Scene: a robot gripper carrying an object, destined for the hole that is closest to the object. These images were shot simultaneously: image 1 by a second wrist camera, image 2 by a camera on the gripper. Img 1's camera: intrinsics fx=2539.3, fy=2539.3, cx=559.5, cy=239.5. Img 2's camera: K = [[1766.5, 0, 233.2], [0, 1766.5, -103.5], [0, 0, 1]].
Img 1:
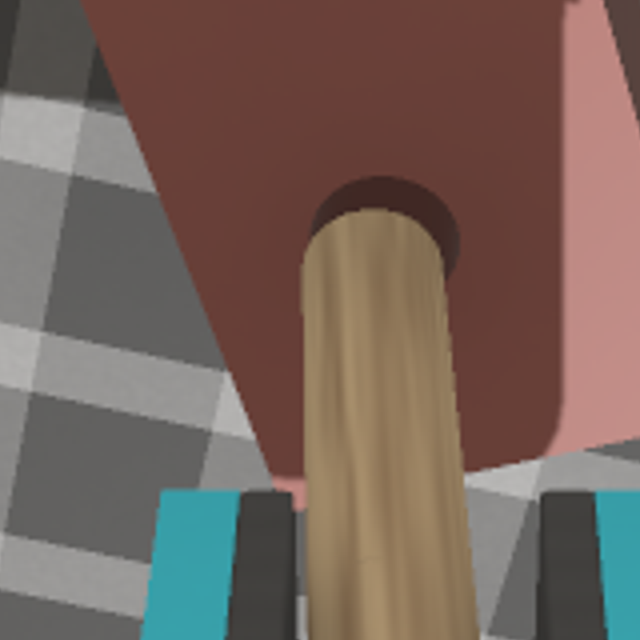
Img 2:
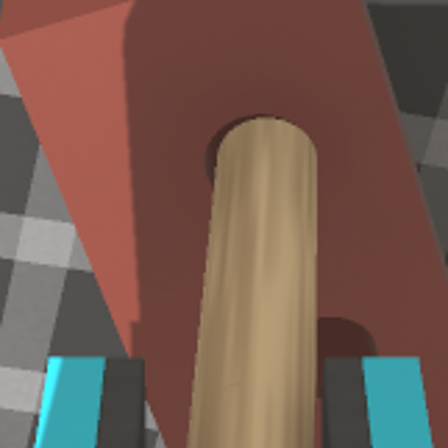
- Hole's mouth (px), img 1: (385, 241)
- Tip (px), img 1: (372, 269)
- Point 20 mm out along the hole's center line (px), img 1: (357, 446)
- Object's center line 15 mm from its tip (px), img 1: (381, 422)
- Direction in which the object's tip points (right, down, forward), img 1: [-0.09, -0.51, 0.85]
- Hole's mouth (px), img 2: (258, 160)
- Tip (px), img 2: (267, 161)
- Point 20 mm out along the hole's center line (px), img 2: (277, 319)
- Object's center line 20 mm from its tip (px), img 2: (258, 322)
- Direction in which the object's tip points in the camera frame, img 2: [0.05, -0.41, 0.91]
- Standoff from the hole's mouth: 2 mm
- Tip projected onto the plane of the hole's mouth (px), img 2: (265, 150)
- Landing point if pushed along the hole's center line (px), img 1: (374, 255)
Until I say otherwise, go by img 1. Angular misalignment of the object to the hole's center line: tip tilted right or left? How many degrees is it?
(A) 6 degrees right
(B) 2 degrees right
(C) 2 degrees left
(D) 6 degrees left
D
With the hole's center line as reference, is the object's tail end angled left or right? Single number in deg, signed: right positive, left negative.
6
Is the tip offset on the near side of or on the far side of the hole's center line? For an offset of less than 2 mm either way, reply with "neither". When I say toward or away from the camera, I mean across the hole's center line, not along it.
neither
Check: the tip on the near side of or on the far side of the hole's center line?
Far side
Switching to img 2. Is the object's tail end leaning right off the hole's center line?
No
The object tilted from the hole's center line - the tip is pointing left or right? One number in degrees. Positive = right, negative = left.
6
